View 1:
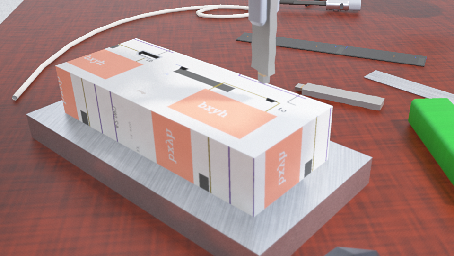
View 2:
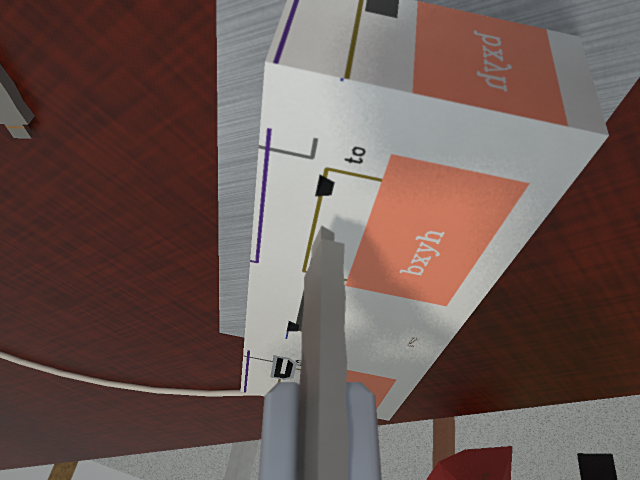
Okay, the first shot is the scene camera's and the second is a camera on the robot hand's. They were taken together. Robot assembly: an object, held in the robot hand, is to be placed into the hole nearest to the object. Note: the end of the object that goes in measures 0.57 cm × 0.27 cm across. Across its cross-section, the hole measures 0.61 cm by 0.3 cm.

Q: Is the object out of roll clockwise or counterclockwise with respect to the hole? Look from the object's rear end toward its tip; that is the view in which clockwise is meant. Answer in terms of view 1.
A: clockwise

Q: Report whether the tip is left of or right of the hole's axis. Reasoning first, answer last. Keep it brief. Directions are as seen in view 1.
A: Tip at x=262, y=81, hole at x=270, y=100
Gap along the axis ≈ 8.6 mm
Pushed straight in, it lands at x=262, y=99
Its miss has a component of 8.3 px left
Scale that way ≈ 2.3 px/mm
Offset = 8.3 / 2.3 = 3.6 mm
Answer: left

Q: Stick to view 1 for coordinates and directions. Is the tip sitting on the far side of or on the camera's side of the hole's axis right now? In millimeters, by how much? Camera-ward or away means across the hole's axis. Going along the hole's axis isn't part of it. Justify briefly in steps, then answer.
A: View 1: tip at x=262, y=81, hole at x=270, y=100
View 2: tip at x=323, y=236, hole at x=325, y=187
Let g be the gap along the axis, d the offset away from view 1's camera, and s the offset to the right in view 1
s ≈ -3.6 mm
In view 1 it looks 8.1 mm out along the axis: 0.89 g + 0.45 d = 8.1
In view 2 it looks 1.4 mm across the axis (right is positive): -0.81 d - 0.59 s = 1.4
Solving: g = 8.6 mm, d = 0.9 mm
Answer: far side, 0.9 mm

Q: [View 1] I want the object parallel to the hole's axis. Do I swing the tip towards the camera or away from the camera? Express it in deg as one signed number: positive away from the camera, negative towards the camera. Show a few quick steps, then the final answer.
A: If it were straight, the object would be seen about 65° from end-on
It's seen about 57° from end-on
Its rear end leans 65 - 57 = 8° towards the camera, so its tip points away from the camera
Answer: -8
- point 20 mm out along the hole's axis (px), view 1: x=271, y=57
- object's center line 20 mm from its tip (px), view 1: x=263, y=39
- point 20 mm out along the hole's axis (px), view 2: x=308, y=278
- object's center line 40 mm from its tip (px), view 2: x=320, y=469
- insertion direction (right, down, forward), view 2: [0.14, -0.78, 0.61]
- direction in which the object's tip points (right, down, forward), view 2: [0.02, -0.73, 0.68]
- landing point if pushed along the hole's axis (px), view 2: x=330, y=201

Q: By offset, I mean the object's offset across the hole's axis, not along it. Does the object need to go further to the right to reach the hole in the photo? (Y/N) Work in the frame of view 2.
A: N

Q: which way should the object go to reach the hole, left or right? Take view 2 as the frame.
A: left
